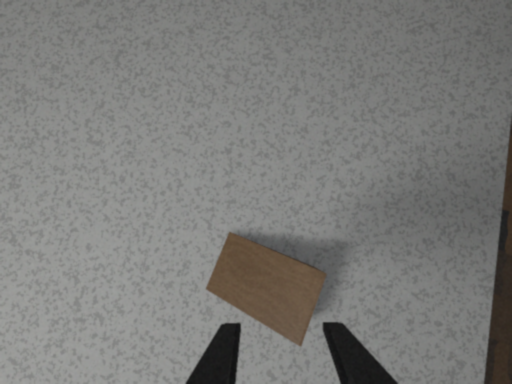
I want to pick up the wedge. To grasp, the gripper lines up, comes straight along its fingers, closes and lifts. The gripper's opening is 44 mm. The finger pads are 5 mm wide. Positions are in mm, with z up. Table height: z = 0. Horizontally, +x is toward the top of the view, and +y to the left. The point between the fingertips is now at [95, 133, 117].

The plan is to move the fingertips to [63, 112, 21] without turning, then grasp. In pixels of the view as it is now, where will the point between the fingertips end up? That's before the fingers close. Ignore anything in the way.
[297, 328]

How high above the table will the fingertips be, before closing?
21 mm

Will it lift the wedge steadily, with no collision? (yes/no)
no

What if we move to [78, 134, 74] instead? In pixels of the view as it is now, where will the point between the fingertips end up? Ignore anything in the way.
[275, 332]

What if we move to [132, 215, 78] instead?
[160, 252]
